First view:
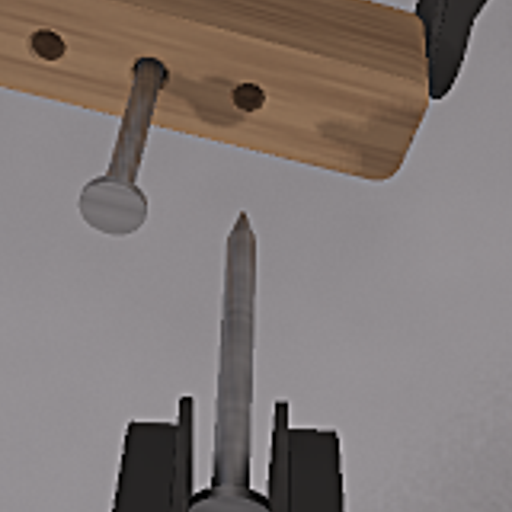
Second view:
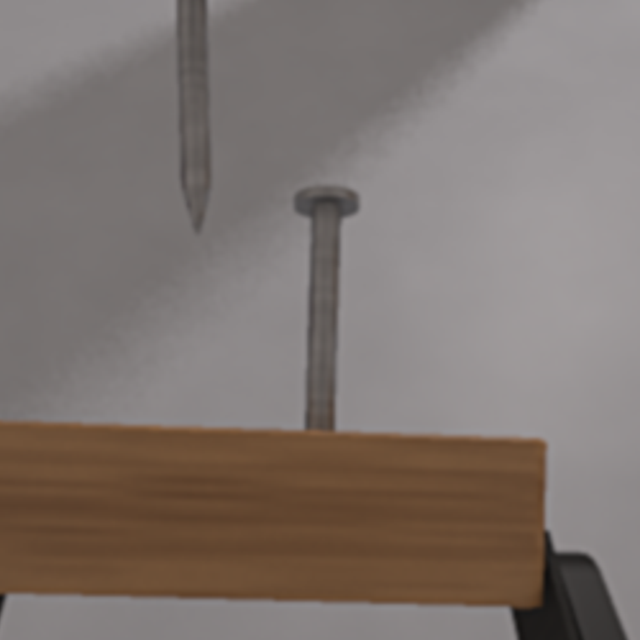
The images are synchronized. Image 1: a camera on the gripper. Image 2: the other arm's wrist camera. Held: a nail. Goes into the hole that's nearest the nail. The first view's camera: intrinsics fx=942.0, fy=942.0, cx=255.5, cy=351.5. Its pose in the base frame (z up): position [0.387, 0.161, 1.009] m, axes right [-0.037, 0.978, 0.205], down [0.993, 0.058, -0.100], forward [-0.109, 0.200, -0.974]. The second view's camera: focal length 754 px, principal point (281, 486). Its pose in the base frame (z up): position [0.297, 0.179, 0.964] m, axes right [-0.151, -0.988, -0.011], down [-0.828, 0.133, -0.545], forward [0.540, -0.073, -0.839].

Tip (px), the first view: (242, 213)
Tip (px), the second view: (197, 233)
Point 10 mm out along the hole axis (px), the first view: (241, 150)
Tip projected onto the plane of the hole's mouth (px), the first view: (257, 101)

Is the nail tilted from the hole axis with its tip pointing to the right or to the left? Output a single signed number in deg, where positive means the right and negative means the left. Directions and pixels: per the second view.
3
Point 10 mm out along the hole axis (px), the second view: (205, 335)
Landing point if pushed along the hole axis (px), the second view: (191, 431)
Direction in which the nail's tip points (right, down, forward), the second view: [0.02, 1.00, 0.02]
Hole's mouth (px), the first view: (248, 99)
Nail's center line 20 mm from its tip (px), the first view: (236, 356)
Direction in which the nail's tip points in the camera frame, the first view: [0.02, -0.76, 0.66]
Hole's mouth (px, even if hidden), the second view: (202, 432)

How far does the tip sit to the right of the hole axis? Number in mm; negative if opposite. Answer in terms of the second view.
-1.1
